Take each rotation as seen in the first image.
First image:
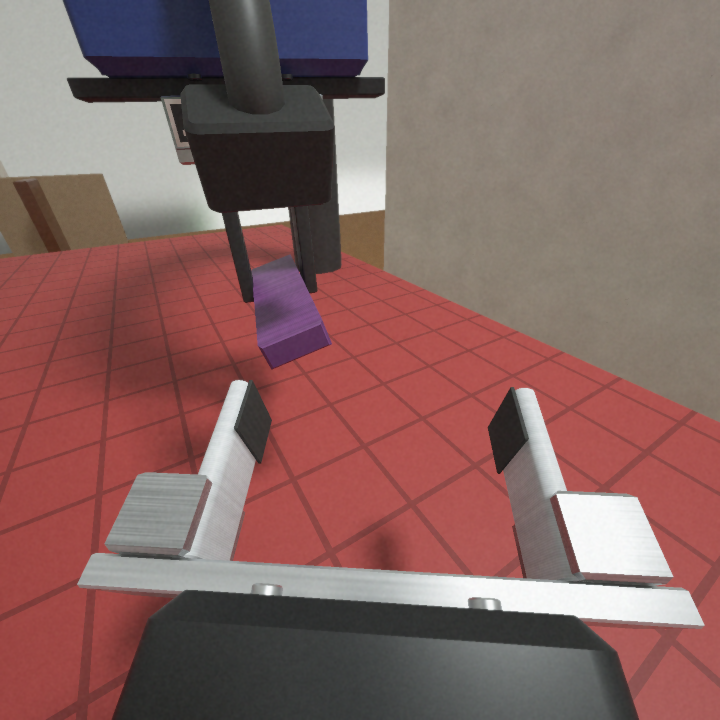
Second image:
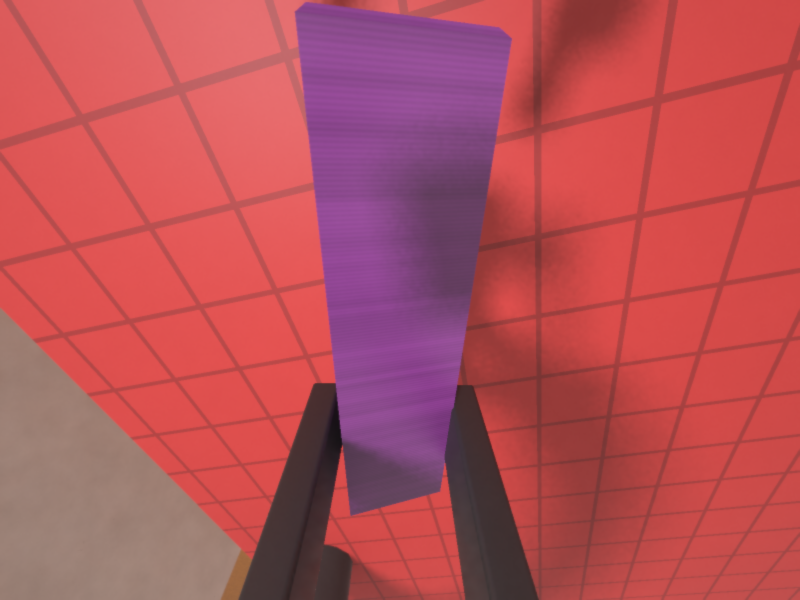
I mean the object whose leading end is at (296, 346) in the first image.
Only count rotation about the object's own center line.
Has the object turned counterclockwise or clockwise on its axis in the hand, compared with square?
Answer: Counterclockwise
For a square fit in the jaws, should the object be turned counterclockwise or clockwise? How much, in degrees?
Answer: Clockwise, 14°
